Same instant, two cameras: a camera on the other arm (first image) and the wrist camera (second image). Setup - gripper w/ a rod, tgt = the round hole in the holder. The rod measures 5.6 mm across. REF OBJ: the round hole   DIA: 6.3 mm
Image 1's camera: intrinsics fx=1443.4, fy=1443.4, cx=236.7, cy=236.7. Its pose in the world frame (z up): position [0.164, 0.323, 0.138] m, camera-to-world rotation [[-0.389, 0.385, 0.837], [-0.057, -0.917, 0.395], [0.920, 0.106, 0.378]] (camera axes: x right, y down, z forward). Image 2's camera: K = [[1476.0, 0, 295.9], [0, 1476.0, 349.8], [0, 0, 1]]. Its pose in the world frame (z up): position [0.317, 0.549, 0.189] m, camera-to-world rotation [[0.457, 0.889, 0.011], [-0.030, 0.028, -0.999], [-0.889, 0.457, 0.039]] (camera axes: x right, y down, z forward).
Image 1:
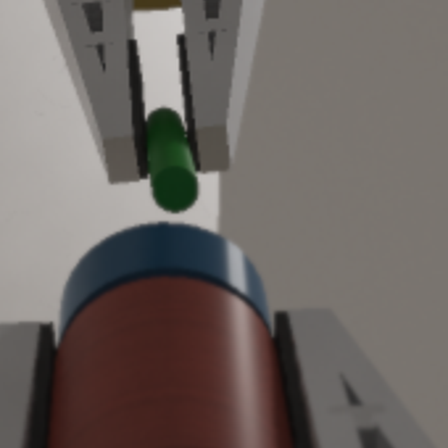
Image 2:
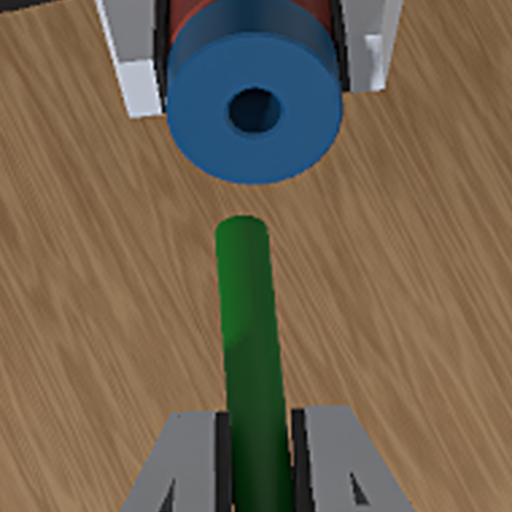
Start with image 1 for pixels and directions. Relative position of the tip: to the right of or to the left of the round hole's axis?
Right

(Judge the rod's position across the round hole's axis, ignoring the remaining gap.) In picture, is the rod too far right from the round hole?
Yes

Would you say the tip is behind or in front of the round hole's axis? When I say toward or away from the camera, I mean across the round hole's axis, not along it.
In front

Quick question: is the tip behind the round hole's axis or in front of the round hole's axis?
In front

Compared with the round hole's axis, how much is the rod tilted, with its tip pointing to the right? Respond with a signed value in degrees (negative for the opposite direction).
1

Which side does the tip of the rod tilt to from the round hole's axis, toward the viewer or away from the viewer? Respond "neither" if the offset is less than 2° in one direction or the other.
Toward
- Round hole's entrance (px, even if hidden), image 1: [164, 312]
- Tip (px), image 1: [175, 189]
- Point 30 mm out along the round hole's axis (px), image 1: [158, 185]
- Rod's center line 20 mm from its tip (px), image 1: [169, 156]
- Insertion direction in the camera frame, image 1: [0.07, 0.46, -0.89]
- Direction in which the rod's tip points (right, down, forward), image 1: [0.08, 0.24, -0.97]
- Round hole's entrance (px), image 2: [255, 113]
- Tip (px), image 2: [241, 232]
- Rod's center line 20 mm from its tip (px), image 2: [254, 390]
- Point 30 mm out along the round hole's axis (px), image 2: [262, 268]
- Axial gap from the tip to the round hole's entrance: 25.5 mm
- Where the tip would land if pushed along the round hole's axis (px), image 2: [237, 104]
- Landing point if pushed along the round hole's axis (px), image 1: [182, 298]
